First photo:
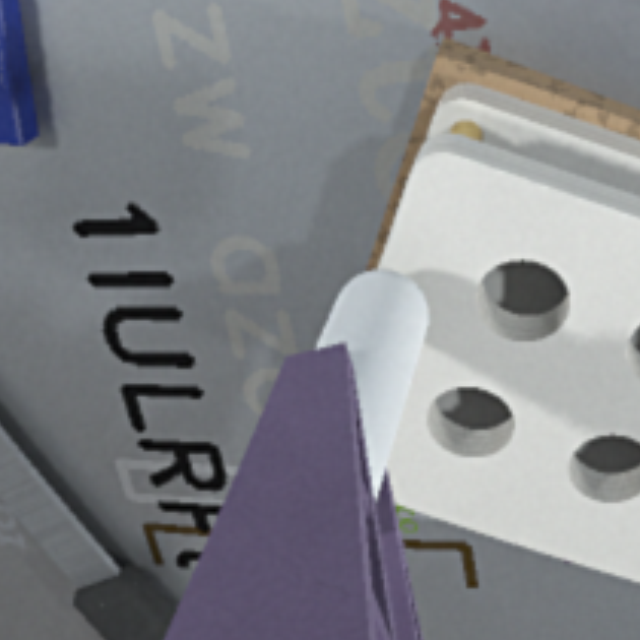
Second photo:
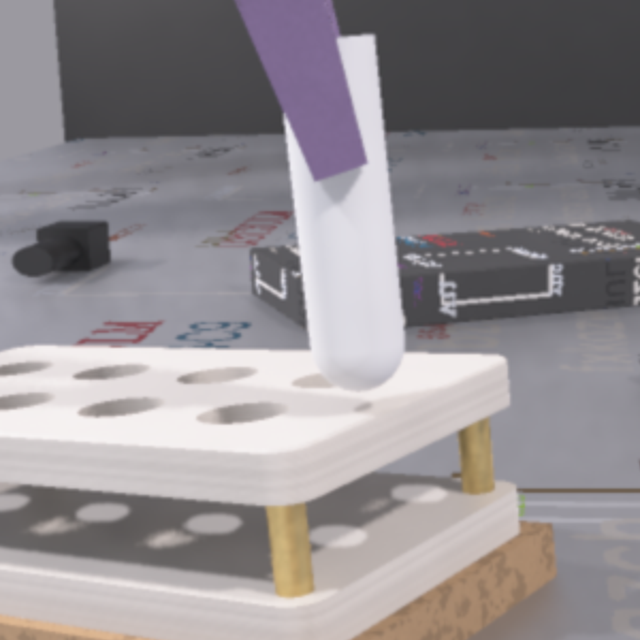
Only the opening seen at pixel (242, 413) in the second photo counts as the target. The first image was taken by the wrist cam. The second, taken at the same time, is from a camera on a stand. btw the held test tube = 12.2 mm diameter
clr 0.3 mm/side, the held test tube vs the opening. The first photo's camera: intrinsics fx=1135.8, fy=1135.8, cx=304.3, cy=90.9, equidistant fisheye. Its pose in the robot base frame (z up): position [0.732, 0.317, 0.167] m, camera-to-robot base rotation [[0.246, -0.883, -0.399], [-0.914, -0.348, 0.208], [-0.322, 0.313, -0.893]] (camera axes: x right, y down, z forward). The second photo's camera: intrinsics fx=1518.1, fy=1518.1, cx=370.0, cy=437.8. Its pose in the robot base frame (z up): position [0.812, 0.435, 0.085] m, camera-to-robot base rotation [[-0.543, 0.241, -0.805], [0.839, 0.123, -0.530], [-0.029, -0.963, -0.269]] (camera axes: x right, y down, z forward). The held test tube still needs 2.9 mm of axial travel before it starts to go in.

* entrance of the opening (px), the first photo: (522, 301)
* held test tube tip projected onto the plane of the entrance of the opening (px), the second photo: (364, 411)
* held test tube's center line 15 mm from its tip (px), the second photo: (350, 276)
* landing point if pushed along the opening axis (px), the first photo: (393, 282)
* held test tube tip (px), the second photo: (362, 390)
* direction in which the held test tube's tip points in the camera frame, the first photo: [0.24, -0.34, 0.91]
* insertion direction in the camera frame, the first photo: [0.25, -0.34, 0.91]
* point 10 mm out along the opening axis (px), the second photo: (234, 340)
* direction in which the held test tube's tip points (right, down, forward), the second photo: [0.10, 0.97, 0.23]
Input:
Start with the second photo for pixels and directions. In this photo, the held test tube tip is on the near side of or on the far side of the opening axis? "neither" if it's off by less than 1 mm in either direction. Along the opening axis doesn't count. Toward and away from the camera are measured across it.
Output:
near side
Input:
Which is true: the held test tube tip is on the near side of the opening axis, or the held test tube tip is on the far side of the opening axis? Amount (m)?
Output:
0.0073 m to the near side
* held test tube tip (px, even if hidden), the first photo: (389, 293)
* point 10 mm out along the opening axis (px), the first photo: (516, 341)
